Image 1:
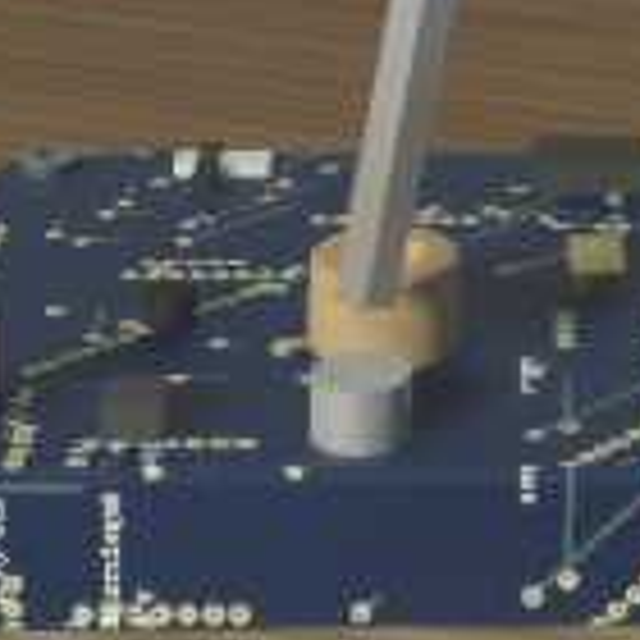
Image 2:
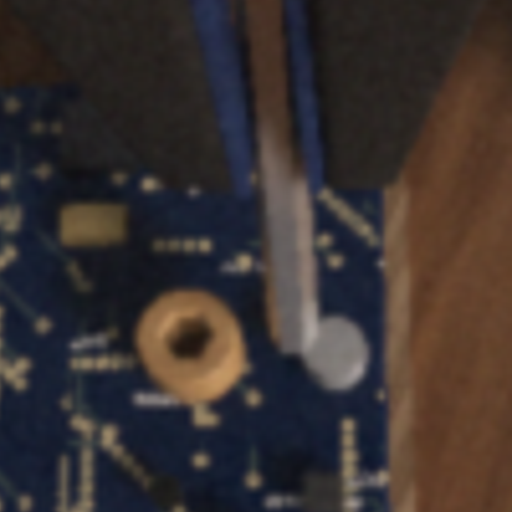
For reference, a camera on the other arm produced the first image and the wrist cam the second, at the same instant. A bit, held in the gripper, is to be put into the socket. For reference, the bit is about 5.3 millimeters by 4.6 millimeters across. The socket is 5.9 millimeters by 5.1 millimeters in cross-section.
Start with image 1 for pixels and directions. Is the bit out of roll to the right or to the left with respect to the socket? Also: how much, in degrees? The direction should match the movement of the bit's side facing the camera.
1 degree left
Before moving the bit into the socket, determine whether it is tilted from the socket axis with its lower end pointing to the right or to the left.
left
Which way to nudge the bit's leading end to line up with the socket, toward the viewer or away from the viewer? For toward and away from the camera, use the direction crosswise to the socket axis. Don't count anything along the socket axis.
away
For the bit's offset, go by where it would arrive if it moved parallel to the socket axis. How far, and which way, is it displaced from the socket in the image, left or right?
2 mm left
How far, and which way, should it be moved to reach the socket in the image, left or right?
2 mm right
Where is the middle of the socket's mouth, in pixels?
(385, 252)
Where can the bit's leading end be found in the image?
(365, 297)
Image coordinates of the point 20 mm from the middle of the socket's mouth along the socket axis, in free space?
(388, 10)
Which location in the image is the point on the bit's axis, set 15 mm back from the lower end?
(401, 110)
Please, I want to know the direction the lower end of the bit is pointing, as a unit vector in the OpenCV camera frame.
[-0.21, 0.96, 0.20]
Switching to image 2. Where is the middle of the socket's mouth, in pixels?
(186, 335)
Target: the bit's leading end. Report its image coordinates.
(294, 336)
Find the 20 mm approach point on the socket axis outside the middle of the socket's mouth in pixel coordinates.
(159, 272)
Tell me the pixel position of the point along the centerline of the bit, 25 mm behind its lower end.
(284, 214)
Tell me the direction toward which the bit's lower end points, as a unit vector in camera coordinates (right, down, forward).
[-0.01, 0.40, 0.92]
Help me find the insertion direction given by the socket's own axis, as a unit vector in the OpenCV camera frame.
[0.00, 0.24, 0.97]
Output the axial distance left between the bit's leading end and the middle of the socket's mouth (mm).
2
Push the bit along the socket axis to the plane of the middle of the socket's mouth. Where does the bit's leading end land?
(295, 340)
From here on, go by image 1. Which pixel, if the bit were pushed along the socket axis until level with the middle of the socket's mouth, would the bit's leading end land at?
(365, 317)
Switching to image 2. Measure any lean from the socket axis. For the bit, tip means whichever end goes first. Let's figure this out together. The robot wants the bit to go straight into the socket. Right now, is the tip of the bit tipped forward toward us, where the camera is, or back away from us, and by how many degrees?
Forward toward us, 9 degrees.
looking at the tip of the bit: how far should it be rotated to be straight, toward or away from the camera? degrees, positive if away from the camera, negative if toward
+9°
